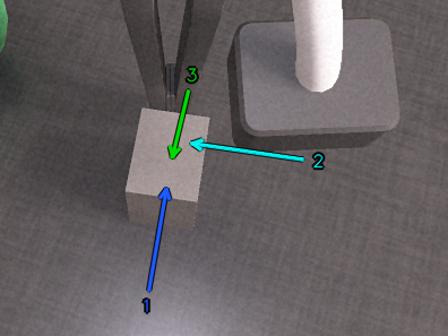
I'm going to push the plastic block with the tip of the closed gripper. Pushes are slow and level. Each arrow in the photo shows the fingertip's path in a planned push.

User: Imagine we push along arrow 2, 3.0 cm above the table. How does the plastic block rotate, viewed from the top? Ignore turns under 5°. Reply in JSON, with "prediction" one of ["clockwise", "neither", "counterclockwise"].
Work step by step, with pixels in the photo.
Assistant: The push goes from [302, 159] to [192, 143].
In the photo, it goes mostly left.
The center of mass is at [168, 171]. Projected to the push's height, it's at [168, 161].
The push's line passes above the center of mass.
Pushing left, above the center of mass, turns it counterclockwise.
Answer: {"prediction": "counterclockwise"}
